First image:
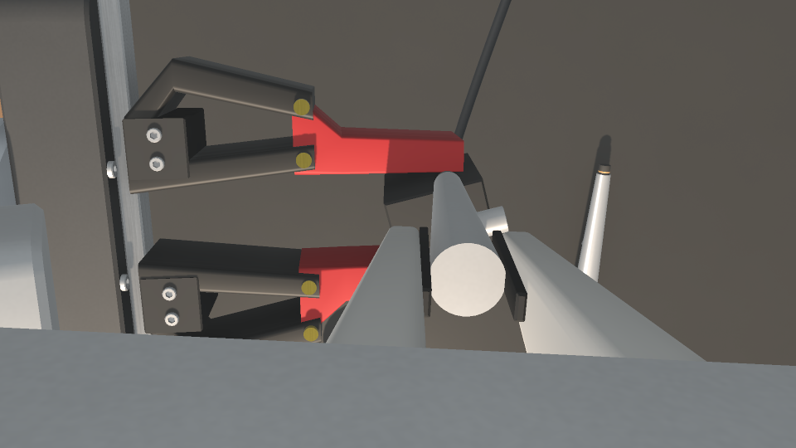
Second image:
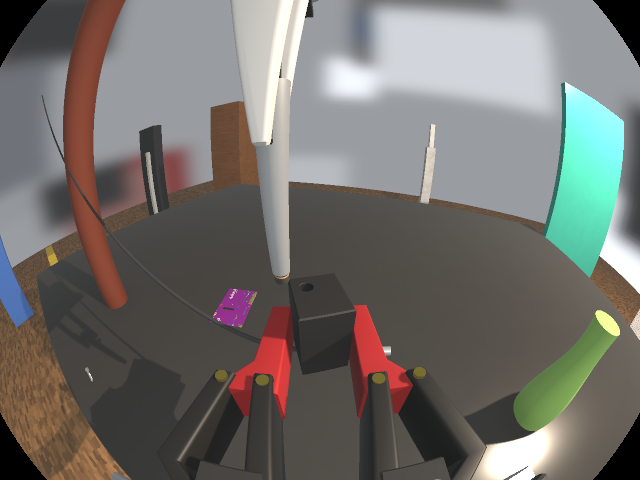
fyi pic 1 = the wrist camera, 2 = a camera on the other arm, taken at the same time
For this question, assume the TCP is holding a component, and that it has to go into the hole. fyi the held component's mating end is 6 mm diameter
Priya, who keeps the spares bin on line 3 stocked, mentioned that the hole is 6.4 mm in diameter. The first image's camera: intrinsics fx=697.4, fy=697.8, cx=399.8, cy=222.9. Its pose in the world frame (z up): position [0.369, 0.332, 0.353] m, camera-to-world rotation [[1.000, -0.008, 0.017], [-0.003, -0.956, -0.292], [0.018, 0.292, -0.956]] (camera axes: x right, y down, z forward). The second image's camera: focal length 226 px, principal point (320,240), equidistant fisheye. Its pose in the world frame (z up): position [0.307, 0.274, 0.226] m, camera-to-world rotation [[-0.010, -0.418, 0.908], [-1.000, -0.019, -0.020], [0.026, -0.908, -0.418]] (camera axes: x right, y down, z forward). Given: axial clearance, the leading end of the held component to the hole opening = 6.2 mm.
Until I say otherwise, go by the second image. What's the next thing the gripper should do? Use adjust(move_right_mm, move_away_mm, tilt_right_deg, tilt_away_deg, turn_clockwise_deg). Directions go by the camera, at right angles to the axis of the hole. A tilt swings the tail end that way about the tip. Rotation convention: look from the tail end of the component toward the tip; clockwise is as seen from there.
adjust(10.3, 2.7, 1, 2, 0)
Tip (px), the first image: (447,181)
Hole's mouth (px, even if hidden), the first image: (458,210)
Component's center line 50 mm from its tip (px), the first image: (457,234)
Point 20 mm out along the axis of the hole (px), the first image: (466,231)
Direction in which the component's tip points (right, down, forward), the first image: [0.02, -0.27, 0.96]
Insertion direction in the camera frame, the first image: [-0.01, -0.28, 0.96]
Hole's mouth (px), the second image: (306,287)
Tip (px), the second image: (282,280)
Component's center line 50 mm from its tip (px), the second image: (272,157)
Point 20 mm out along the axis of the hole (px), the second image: (305,247)
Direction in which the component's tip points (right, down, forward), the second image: [0.00, 0.89, 0.45]
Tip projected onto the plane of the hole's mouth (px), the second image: (283,292)
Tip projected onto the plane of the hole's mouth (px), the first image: (445,176)

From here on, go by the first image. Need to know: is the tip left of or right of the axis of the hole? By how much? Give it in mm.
Left, 4 mm
